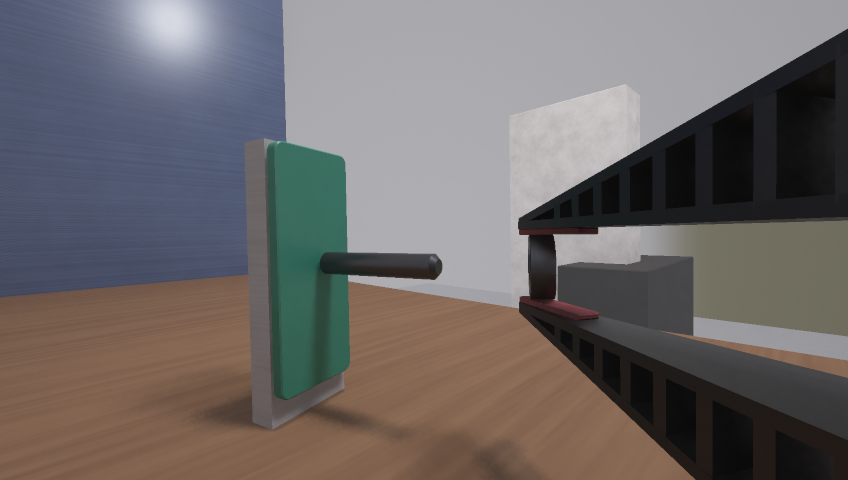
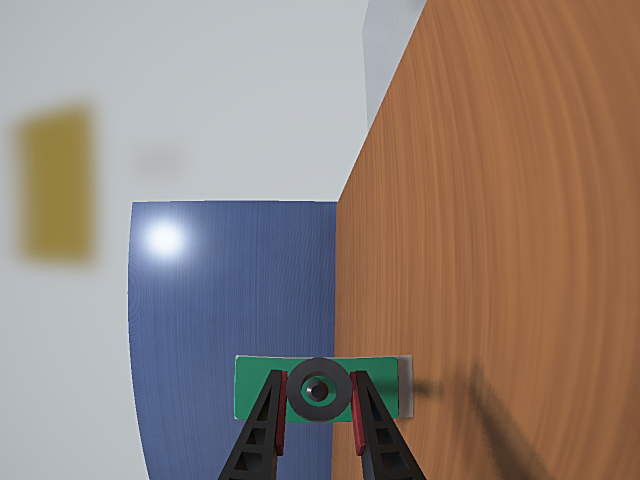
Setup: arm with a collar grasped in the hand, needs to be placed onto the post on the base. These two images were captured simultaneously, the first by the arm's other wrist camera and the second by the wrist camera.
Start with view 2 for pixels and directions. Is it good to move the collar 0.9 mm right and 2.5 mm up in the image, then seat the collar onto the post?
Not yet. That move goes the wrong way. Swing the collar's rear end 15 deg down in the image, pivoting on its leading end. Move the collar 0.9 mm right and 2.5 mm down in the image. Then push it straight on.
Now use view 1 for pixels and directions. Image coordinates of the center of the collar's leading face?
(529, 266)
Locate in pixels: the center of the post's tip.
(439, 266)
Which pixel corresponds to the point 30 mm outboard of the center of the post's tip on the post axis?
(517, 269)
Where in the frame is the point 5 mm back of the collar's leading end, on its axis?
(544, 266)
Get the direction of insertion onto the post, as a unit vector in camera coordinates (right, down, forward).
[-0.88, 0.00, 0.48]
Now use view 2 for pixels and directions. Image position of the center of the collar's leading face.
(318, 392)
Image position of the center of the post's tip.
(317, 391)
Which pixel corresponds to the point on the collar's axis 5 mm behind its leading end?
(319, 390)
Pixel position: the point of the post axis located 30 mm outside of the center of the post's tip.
(320, 398)
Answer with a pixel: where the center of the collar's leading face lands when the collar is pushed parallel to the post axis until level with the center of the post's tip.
(315, 386)
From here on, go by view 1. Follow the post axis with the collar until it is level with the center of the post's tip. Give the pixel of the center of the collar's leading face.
(441, 263)
